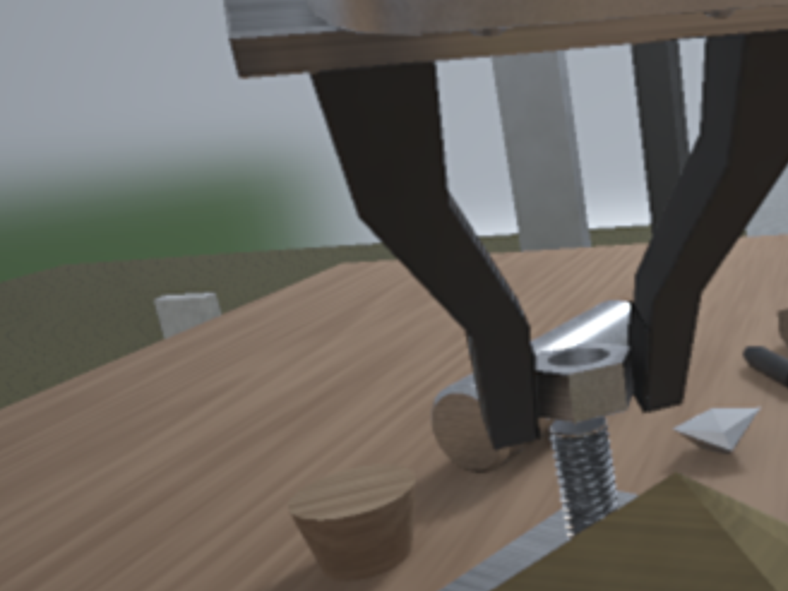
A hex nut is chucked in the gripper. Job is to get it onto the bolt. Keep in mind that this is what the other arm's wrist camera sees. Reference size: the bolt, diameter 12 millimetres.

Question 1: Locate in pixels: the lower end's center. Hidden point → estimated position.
(584, 404)
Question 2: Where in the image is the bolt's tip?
(578, 422)
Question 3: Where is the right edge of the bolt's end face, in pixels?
(606, 418)
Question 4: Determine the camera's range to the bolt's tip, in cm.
19.3 cm
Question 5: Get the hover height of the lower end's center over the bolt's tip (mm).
3.0
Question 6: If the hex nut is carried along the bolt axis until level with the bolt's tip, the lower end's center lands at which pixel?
(586, 418)
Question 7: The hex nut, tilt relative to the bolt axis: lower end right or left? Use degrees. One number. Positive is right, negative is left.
-1
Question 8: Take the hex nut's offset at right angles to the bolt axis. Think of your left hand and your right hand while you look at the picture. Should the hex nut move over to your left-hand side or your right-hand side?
It should move over to the left-hand side.
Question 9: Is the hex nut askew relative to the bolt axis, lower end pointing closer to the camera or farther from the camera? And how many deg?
1° closer
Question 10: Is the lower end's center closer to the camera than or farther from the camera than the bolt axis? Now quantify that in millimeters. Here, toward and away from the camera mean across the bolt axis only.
1.9 mm farther
